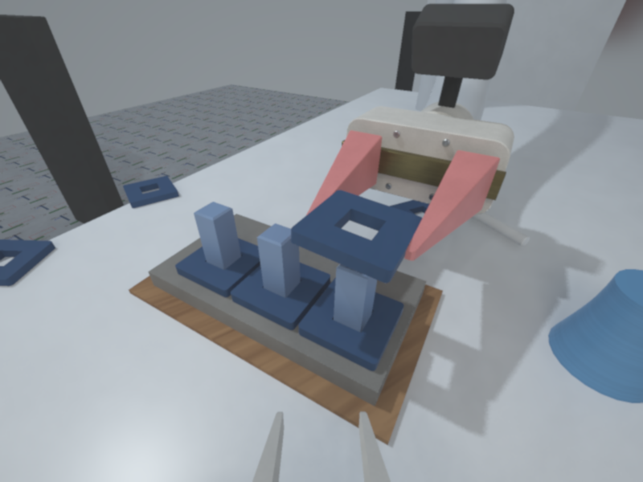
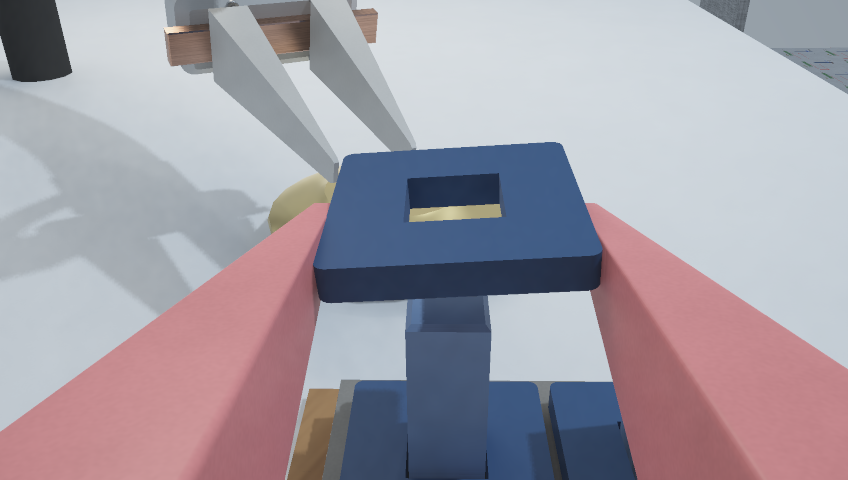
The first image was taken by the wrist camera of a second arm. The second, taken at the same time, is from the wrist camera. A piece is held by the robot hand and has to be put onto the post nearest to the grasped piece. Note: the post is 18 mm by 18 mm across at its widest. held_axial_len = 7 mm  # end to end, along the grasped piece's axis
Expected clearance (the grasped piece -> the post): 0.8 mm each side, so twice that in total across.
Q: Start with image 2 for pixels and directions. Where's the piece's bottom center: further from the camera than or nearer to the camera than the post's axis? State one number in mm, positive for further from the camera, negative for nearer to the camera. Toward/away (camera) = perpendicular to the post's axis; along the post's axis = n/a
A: 1
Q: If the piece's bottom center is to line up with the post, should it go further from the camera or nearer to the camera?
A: Nearer
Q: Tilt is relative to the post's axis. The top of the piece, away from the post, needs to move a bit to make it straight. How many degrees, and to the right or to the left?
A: 4° to the right
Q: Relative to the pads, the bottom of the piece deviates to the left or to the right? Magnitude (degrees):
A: Right, 4°
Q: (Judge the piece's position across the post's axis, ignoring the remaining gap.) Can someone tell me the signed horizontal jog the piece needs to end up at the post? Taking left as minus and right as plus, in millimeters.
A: -1 mm
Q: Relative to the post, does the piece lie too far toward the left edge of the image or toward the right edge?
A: It lies too far toward the right edge.
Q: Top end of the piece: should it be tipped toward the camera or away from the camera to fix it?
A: away
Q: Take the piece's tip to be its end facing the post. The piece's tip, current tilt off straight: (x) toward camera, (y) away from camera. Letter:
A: y
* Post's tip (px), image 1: x=358, y=262
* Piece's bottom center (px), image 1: x=358, y=235
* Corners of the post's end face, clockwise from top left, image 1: x=352, y=250, x=377, y=258, x=366, y=275, x=339, y=265
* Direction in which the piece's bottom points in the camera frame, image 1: [-0.08, 0.80, 0.60]
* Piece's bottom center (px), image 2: x=455, y=228
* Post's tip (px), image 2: x=447, y=303
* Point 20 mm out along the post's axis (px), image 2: x=448, y=221
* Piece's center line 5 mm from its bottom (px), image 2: x=454, y=206
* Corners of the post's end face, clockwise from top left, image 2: x=413, y=284, x=481, y=284, x=485, y=324, x=411, y=323
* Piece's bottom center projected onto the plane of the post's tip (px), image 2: x=454, y=300
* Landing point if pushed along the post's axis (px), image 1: x=355, y=262
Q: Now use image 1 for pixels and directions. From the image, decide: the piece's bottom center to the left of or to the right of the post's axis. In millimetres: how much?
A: Left, 2 mm
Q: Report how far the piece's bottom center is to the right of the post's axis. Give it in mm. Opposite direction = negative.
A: -2
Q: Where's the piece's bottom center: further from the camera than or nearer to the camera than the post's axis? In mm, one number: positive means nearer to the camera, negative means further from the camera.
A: 1
